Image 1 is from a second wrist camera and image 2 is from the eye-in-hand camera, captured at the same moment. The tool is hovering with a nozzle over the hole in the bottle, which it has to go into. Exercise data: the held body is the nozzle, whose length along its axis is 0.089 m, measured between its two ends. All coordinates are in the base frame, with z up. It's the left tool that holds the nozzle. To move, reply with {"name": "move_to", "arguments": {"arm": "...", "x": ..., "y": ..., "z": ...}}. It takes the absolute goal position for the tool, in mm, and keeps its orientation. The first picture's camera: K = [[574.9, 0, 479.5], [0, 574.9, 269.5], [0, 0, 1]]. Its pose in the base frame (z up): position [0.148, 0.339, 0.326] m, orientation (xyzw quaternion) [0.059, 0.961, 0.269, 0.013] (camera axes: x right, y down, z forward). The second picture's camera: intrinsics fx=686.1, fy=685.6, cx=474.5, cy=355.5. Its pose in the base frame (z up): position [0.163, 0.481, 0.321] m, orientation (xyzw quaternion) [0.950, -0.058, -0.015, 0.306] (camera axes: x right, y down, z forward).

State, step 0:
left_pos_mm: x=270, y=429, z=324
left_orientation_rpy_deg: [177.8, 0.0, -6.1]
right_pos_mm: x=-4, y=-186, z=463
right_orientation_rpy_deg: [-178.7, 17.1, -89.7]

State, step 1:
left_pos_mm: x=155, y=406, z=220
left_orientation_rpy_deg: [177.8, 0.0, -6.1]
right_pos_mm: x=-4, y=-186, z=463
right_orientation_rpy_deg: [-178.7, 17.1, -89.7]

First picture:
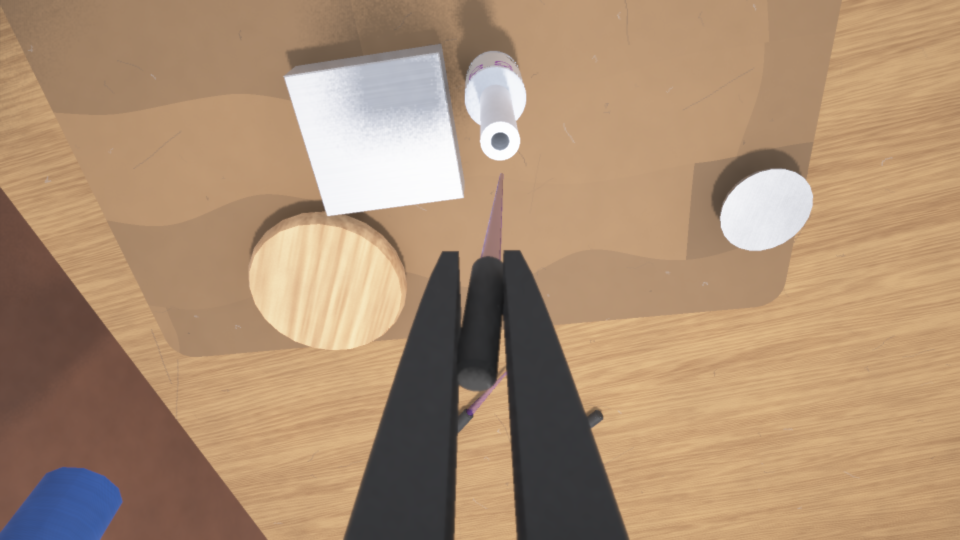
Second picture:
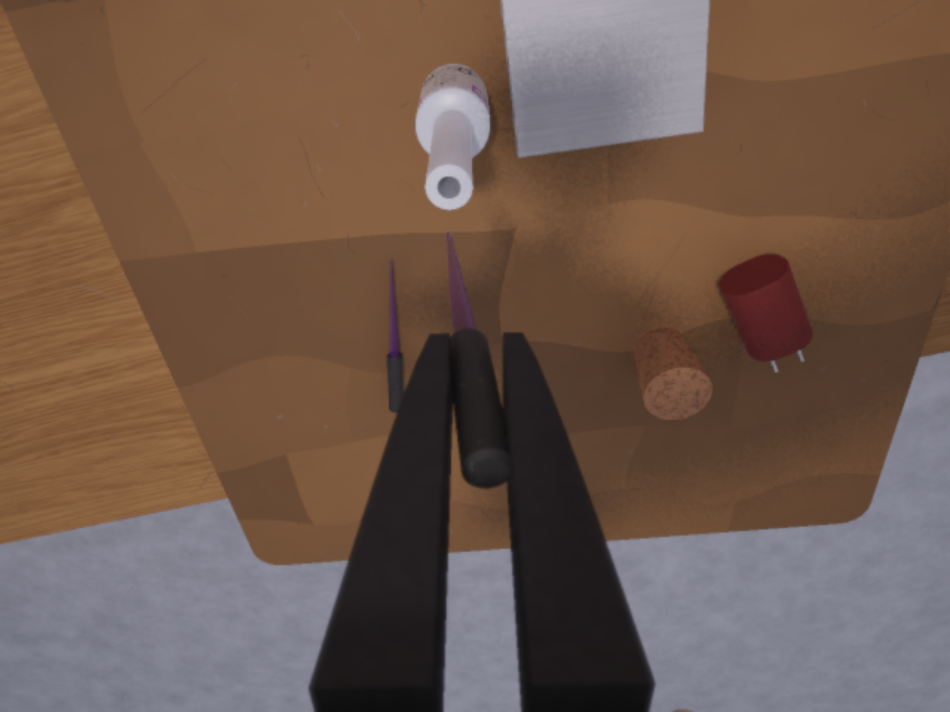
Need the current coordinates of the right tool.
x=-4, y=-186, z=463
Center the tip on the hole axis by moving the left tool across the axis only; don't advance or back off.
{"name": "move_to", "arguments": {"arm": "left", "x": 154, "y": 406, "z": 220}}
